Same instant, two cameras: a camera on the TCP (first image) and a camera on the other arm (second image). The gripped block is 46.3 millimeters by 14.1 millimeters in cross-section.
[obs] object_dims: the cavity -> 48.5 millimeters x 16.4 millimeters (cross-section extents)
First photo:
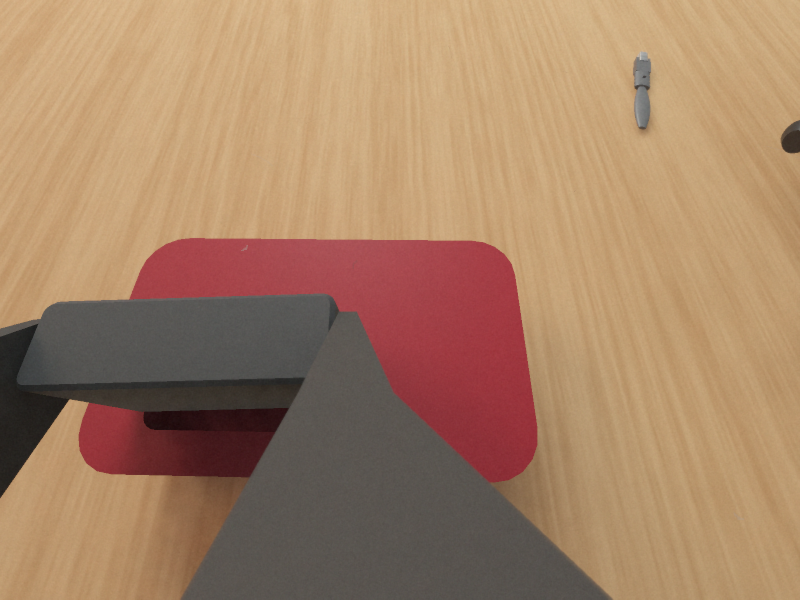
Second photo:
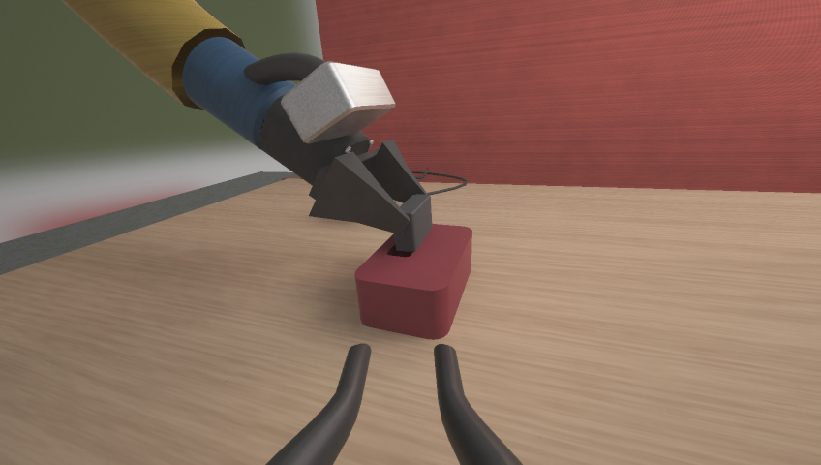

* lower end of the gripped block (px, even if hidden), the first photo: (248, 375)
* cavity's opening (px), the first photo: (263, 390)
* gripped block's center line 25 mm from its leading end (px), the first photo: (183, 341)
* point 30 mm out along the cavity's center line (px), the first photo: (189, 345)
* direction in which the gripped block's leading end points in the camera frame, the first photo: [0.02, 0.41, 0.91]
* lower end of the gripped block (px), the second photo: (415, 238)
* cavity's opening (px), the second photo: (409, 241)
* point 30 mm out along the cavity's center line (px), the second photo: (407, 199)
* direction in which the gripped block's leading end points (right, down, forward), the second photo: [0.08, 0.93, 0.35]
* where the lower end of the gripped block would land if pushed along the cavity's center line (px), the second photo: (415, 239)
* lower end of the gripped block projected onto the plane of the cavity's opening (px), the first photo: (250, 376)

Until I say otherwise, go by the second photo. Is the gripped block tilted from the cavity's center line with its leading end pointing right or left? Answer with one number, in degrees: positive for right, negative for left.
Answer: +2

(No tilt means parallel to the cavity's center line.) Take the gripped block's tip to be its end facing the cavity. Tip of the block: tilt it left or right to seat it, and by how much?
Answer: Left by 2°

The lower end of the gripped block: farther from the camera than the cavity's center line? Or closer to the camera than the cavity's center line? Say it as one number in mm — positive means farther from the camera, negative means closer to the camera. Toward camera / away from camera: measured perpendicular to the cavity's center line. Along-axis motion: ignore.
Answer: +2.3

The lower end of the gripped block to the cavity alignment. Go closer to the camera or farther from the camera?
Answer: closer

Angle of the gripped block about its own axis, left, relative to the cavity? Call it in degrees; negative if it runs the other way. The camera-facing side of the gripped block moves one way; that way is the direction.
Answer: -2

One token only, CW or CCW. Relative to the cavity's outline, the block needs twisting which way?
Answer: CW
